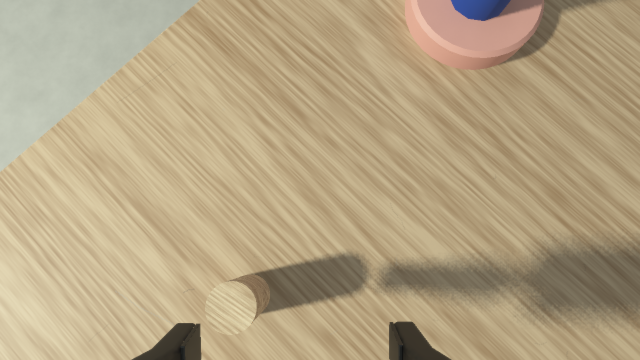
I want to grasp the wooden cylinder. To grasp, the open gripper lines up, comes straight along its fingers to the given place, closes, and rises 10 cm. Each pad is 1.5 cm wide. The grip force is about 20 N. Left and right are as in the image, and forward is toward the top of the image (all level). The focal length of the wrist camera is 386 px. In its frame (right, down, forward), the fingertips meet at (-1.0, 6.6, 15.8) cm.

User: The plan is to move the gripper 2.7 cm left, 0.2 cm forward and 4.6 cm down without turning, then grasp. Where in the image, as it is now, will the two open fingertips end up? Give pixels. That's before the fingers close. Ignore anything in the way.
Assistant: (176, 315) and (322, 315)

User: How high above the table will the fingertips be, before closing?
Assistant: 3.6 cm

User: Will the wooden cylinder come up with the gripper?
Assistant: Yes

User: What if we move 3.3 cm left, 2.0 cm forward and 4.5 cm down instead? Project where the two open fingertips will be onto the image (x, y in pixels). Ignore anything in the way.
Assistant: (166, 282) and (310, 281)
